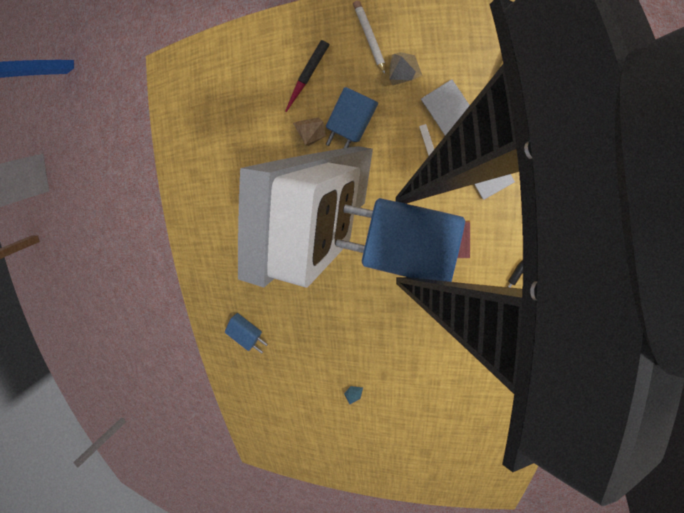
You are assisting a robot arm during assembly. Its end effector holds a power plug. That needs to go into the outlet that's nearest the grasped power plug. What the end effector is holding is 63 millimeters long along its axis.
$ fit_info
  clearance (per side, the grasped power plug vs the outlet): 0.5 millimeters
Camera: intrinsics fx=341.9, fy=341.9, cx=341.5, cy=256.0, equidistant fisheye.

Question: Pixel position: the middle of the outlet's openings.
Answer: x=325, y=227

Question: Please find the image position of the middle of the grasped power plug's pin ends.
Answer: x=340, y=225

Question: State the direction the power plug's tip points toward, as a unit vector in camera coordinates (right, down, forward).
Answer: [-0.94, -0.23, 0.23]

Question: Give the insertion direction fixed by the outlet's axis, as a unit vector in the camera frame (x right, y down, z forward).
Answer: [-0.94, -0.23, 0.23]

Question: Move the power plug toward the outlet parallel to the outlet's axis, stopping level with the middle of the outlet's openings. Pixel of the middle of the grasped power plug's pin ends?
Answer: x=329, y=223

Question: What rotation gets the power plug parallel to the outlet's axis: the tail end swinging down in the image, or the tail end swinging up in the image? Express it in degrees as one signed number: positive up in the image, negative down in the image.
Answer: 0

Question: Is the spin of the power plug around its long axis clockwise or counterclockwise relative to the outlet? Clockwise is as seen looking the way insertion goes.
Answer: Clockwise

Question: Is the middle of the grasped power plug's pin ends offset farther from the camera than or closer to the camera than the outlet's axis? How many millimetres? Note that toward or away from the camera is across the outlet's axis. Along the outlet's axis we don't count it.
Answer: 5.8 mm farther

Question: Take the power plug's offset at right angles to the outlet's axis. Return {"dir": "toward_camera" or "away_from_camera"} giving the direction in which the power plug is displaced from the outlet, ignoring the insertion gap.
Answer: {"dir": "away_from_camera"}
